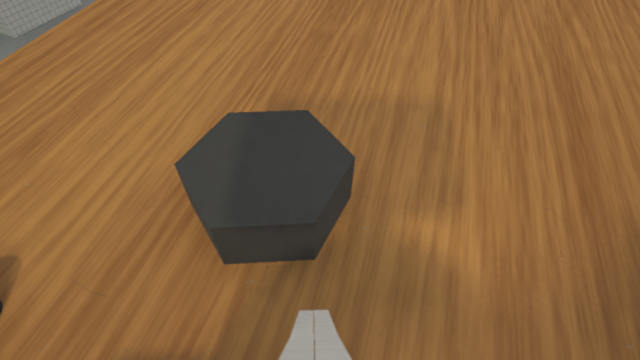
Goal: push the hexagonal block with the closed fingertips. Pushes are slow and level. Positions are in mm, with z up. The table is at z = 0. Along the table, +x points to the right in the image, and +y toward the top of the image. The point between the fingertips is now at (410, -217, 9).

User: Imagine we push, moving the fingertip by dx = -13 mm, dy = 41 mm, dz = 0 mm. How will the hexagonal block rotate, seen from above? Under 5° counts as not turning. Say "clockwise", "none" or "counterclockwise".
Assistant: none
